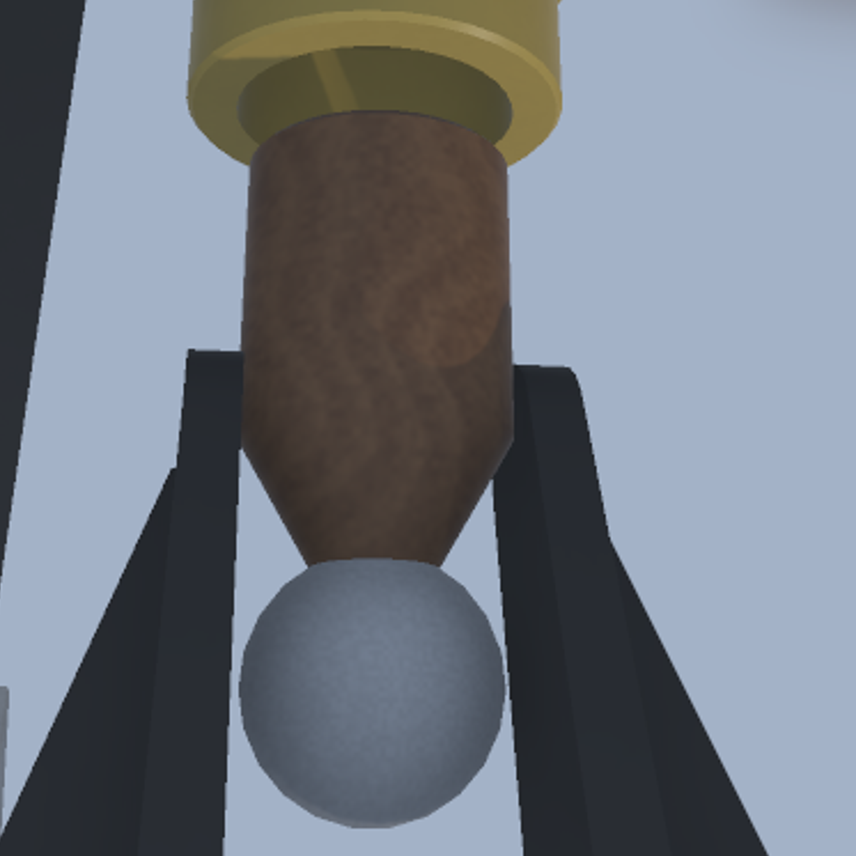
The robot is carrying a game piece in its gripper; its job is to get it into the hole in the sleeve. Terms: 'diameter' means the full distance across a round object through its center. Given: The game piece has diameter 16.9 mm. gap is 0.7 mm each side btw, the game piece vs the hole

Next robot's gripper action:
It's lined up and straight, so guide it straight in.
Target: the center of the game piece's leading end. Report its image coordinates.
(378, 167)
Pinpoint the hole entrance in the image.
(375, 117)
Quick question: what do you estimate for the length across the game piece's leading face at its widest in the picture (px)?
241
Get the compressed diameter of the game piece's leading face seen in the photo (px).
106
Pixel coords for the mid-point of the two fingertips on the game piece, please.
(373, 378)
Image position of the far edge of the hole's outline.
(374, 176)
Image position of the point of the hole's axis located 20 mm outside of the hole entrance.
(370, 409)
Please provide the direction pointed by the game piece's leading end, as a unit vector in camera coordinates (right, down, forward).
[0.00, -0.93, 0.36]
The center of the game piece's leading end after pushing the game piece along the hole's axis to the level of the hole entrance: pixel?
(379, 119)
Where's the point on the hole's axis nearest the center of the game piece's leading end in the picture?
(374, 165)
